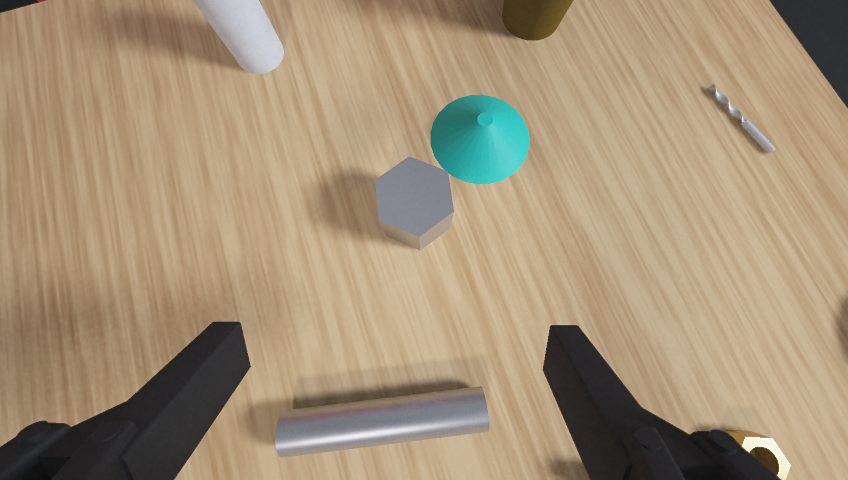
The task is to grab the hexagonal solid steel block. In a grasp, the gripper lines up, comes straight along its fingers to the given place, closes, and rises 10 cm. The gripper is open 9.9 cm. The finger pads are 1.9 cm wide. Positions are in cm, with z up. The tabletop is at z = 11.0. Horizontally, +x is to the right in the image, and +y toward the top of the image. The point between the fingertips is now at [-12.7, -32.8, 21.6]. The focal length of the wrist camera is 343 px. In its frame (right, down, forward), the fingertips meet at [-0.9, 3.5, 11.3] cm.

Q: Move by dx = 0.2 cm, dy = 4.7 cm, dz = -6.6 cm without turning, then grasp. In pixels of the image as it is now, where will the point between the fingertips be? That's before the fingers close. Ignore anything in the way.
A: [411, 248]

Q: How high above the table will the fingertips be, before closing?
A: 4.0 cm

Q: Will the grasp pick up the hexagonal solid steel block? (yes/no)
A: no
